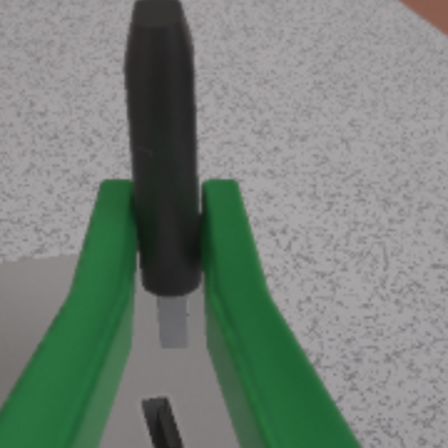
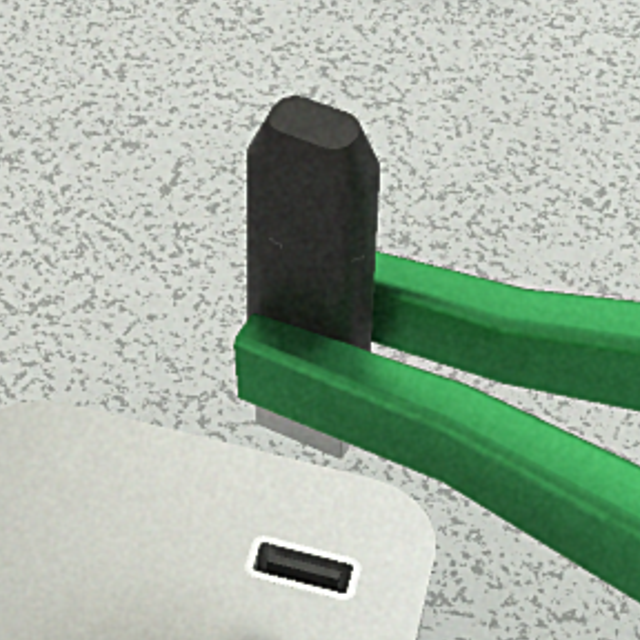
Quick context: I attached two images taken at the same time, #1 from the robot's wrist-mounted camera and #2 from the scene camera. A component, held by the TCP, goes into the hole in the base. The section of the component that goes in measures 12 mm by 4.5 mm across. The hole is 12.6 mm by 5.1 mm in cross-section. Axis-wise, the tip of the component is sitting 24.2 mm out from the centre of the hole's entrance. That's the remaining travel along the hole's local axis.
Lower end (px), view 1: (174, 322)
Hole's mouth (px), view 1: (161, 425)
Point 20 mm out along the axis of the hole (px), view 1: (165, 352)
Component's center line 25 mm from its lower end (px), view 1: (167, 197)
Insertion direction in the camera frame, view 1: [-0.03, 0.87, 0.48]
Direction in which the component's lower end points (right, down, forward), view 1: [0.05, 0.89, 0.45]
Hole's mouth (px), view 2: (303, 567)
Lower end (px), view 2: (306, 430)
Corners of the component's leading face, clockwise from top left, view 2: (271, 400), (357, 436), (341, 461), (254, 424)
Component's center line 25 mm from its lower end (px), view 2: (309, 297)
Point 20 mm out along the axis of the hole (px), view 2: (316, 468)
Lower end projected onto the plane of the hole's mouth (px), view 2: (289, 551)
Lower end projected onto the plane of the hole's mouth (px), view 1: (170, 413)

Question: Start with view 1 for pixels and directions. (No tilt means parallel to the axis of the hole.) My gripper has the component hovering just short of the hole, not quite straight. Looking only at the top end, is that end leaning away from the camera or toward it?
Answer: Away from the camera.

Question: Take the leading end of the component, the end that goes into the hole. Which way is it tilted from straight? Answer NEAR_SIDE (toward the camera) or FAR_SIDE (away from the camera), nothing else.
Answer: NEAR_SIDE

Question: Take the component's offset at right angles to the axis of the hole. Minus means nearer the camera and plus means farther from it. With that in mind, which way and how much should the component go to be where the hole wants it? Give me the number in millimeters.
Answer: -2.7 mm

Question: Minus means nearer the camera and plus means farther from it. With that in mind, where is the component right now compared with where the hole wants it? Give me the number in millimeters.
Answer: +2.7 mm

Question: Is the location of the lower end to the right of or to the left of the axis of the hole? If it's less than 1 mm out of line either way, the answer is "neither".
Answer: Right

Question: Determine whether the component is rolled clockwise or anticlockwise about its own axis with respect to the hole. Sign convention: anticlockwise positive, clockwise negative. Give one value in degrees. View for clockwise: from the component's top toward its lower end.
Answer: -14

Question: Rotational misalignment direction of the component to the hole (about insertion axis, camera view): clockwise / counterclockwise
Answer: clockwise

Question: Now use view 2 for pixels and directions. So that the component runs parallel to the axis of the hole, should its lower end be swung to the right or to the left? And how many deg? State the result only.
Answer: 4° left

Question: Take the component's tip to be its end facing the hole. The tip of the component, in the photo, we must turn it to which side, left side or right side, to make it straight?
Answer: left
